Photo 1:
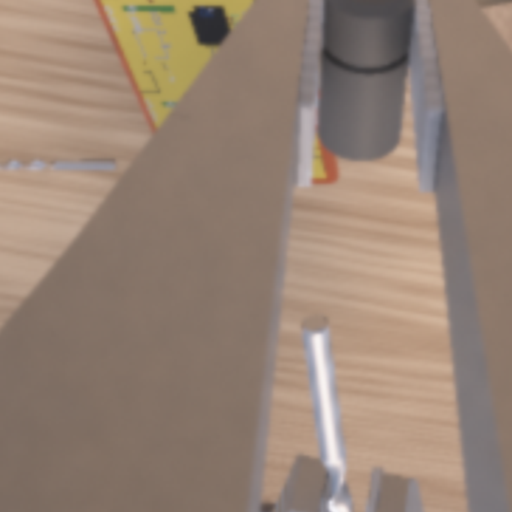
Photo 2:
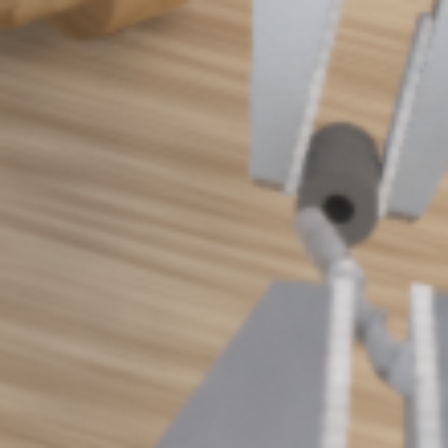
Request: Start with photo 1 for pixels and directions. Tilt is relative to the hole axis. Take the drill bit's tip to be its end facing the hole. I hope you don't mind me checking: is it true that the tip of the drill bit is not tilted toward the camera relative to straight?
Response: Yes
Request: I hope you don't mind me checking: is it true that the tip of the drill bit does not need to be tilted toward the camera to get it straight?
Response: No
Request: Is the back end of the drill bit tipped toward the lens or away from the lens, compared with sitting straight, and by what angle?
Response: Toward the lens, 10°
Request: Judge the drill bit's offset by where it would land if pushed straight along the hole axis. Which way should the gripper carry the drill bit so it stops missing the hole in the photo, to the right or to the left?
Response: It should carry it to the right.
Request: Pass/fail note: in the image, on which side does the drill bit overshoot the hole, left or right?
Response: Left
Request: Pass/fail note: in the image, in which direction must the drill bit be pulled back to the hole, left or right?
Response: Right
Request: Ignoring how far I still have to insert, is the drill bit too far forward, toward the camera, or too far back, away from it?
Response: It's too far forward.
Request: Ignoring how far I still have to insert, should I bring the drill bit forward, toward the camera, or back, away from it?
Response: I should bring it back.
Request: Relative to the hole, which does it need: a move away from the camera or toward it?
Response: away
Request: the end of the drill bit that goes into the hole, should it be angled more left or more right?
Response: right
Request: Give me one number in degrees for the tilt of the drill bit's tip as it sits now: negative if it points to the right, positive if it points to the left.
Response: +9°
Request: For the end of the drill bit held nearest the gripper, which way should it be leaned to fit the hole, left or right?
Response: left
